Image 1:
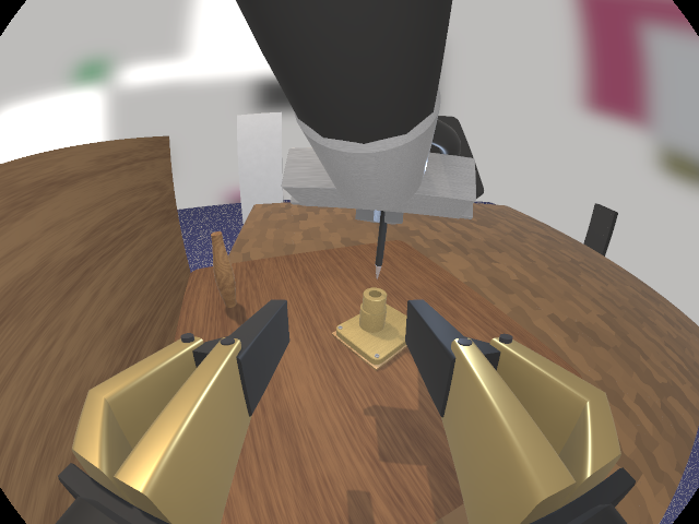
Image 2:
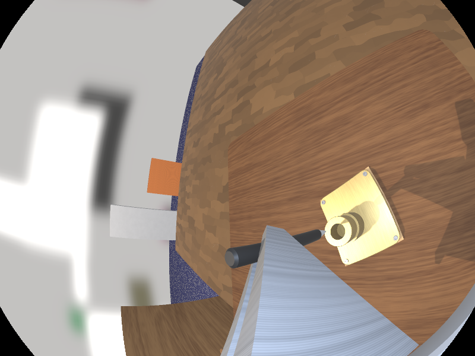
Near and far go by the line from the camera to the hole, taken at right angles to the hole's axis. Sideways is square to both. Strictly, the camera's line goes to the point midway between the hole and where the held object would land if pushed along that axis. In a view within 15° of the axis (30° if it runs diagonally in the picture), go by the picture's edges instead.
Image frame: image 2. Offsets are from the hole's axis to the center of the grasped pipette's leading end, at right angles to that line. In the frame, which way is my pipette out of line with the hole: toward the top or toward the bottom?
top

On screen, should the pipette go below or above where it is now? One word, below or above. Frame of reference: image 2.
below

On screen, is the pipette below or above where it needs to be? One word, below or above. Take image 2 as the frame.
above

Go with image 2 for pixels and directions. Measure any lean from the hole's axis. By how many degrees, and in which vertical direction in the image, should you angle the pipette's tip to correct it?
2° down

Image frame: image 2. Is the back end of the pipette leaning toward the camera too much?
Yes

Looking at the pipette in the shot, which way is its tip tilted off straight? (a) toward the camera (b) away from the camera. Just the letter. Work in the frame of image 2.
b

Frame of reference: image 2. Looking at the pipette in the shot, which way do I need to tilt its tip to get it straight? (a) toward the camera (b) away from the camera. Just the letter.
a

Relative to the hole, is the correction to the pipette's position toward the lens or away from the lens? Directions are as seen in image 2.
Toward the lens
